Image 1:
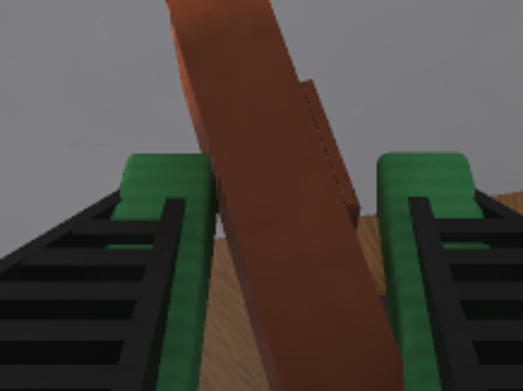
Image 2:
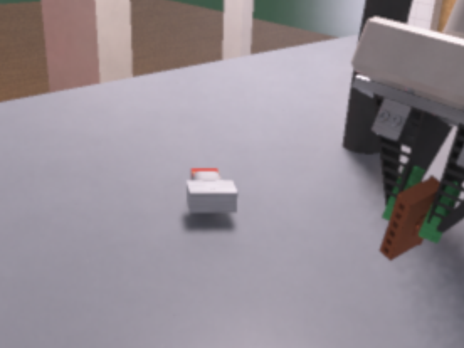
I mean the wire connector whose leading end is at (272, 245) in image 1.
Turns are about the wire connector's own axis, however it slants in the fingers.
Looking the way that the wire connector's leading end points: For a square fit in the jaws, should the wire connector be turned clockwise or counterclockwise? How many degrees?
18.7° clockwise
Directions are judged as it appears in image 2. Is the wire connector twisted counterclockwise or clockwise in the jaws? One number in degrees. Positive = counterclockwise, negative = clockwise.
-18.7
